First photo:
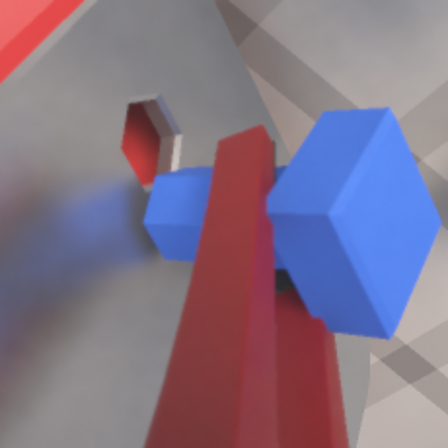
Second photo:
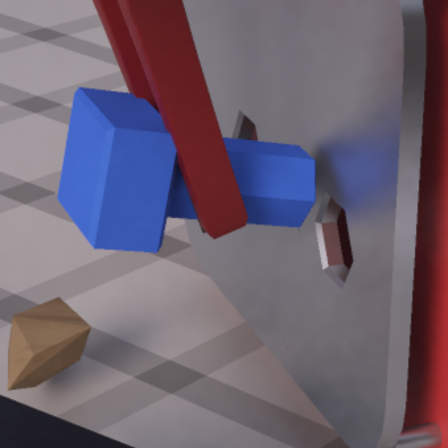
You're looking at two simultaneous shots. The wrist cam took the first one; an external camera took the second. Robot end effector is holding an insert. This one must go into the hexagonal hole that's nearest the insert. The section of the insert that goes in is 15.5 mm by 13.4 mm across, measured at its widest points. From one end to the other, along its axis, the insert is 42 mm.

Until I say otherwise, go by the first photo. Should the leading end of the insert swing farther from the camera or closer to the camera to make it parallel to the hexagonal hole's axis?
Closer
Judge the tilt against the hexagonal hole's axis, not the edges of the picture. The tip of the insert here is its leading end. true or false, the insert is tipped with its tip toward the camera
false
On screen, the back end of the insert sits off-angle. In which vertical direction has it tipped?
Down
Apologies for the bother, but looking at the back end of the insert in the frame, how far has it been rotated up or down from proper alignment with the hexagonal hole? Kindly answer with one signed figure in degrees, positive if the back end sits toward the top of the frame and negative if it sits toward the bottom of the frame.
-6.7°
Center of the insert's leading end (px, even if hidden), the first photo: [174, 212]
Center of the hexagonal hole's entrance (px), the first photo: [153, 140]
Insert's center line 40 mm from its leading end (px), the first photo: [385, 218]
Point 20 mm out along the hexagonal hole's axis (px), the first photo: [253, 121]
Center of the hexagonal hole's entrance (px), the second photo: [333, 240]
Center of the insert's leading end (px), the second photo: [301, 186]
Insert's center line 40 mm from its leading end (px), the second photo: [90, 167]
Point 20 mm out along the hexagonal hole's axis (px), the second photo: [230, 254]
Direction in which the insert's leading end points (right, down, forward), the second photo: [0.84, 0.02, 0.54]
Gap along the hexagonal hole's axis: 2.6 mm
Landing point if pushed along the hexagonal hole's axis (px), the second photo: [314, 185]
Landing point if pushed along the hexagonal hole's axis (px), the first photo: [161, 213]
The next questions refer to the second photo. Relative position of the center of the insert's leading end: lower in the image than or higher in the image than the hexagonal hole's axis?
Higher
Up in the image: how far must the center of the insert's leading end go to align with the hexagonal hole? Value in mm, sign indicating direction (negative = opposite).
-10.7
